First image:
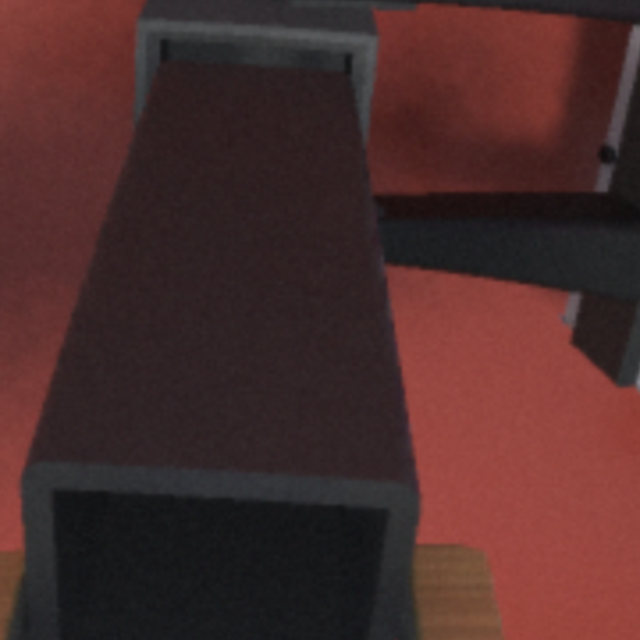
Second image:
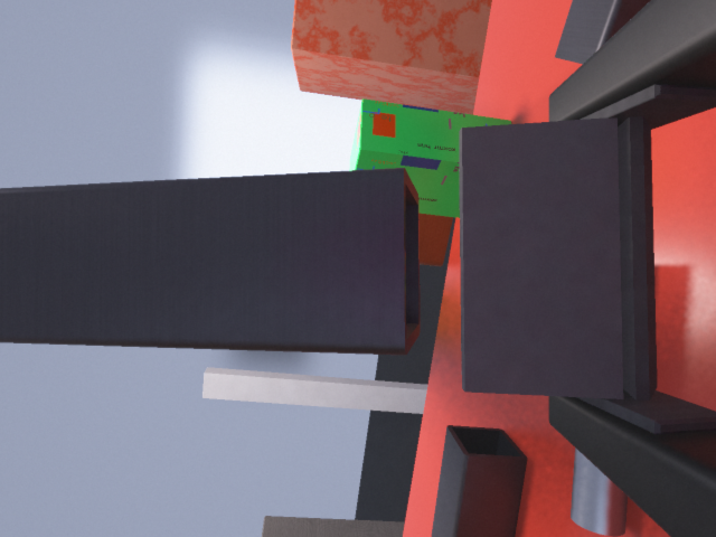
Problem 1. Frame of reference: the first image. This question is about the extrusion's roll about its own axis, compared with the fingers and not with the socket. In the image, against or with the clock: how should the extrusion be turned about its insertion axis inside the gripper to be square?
against the clock
